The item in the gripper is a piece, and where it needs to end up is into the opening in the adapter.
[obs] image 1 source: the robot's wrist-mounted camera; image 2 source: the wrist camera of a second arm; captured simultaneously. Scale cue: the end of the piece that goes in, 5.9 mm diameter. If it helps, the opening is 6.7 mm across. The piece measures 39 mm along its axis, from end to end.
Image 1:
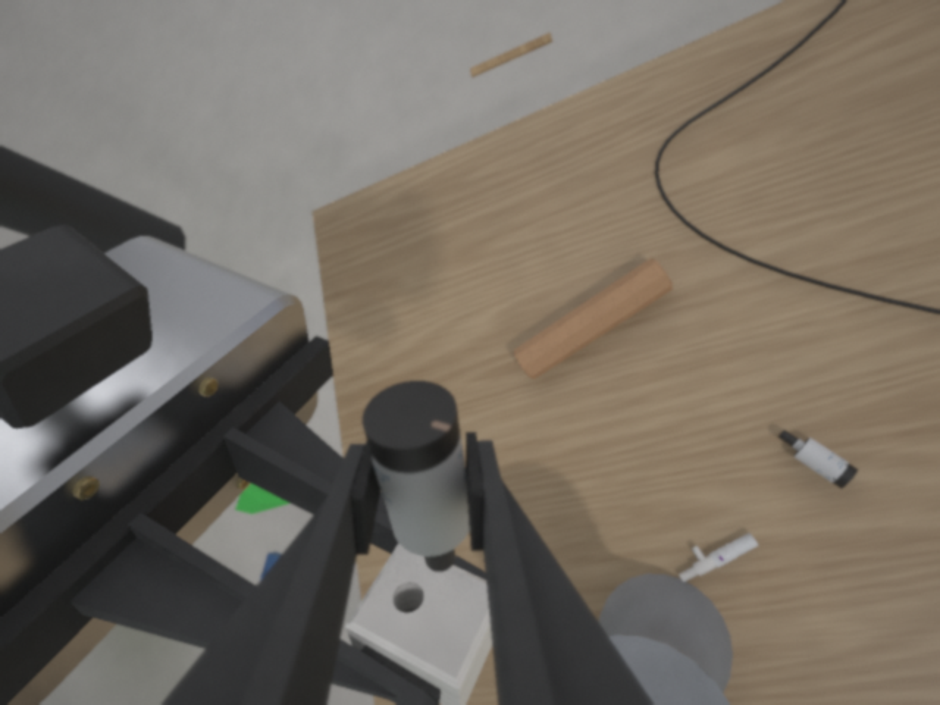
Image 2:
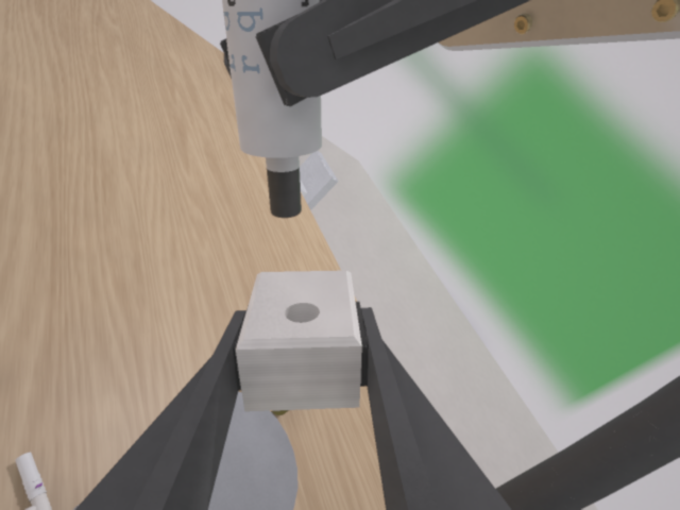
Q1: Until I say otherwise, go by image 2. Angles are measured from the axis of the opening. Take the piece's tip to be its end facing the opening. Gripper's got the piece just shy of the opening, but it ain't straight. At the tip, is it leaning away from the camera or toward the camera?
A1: Away

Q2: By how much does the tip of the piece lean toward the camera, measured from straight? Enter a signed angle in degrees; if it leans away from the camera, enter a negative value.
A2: -4°

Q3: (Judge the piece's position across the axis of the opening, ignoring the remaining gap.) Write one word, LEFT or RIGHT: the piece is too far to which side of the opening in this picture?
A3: LEFT

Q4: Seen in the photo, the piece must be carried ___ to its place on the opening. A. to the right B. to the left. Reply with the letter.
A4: A

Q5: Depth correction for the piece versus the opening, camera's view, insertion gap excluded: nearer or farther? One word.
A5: nearer

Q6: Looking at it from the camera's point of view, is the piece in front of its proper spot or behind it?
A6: behind

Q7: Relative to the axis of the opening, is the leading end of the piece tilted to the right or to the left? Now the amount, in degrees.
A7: 0°

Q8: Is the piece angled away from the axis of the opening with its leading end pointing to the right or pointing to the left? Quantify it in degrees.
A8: 0°
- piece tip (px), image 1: [440, 558]
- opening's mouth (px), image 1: [408, 597]
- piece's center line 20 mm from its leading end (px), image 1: [426, 493]
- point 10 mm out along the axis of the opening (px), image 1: [403, 574]
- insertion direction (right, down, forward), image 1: [0.01, 0.76, 0.65]
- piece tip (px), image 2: [286, 211]
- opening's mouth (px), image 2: [302, 312]
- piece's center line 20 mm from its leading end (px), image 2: [278, 99]
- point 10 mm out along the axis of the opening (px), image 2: [300, 266]
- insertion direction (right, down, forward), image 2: [0.00, 0.90, 0.44]
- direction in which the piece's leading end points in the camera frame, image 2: [-0.01, 0.86, 0.51]
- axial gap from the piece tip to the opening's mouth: 17.8 mm
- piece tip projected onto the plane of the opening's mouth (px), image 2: [291, 292]
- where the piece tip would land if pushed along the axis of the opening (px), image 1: [444, 601]

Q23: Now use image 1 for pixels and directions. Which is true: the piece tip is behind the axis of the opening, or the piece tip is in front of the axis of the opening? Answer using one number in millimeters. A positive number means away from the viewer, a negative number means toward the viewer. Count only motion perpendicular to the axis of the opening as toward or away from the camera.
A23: -2.5
